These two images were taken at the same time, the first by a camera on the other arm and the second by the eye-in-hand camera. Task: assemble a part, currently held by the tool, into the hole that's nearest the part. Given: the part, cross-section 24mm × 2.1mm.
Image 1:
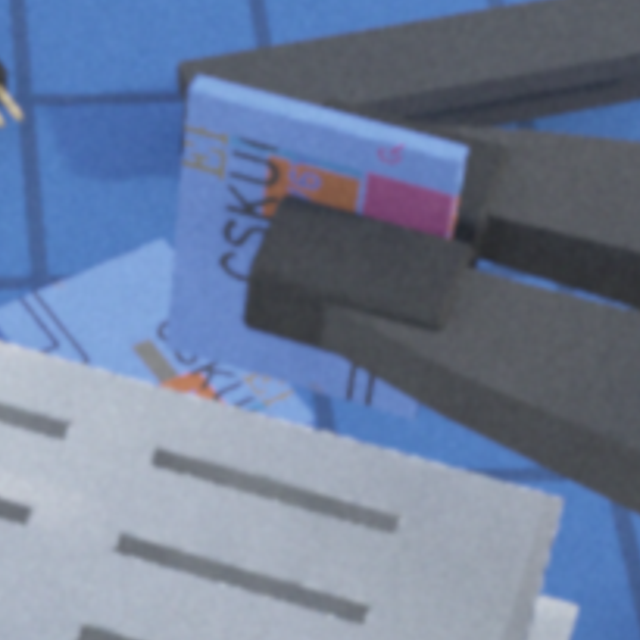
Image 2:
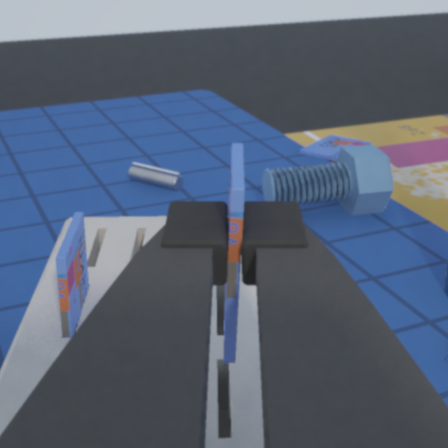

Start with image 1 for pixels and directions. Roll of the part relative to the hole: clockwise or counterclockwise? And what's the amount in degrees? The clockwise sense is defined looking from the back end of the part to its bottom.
2° clockwise

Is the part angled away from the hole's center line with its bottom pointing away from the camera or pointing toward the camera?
Toward

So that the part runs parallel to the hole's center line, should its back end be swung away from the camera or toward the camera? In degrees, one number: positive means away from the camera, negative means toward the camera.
-3

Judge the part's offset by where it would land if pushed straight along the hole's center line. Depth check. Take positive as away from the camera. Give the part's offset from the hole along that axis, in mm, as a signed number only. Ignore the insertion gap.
+1.1

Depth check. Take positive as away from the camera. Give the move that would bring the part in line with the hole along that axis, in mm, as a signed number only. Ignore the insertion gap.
-1.1

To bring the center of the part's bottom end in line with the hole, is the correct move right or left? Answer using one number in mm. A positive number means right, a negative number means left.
-0.1
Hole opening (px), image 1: x=274, y=489
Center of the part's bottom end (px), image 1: x=291, y=377
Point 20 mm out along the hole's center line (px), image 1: x=293, y=350
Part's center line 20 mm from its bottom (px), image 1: x=313, y=219
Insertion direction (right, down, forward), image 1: [-0.02, 0.68, 0.73]
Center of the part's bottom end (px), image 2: x=229, y=326
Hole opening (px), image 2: x=223, y=394
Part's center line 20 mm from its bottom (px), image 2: x=234, y=227
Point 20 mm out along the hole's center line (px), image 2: x=223, y=303
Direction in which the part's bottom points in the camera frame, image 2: [-0.04, 0.94, 0.34]
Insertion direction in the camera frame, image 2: [0.00, 0.94, 0.35]
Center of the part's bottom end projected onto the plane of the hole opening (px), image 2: x=229, y=394
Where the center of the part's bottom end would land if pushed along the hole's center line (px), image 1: x=277, y=480

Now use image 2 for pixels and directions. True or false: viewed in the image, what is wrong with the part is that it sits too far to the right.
True
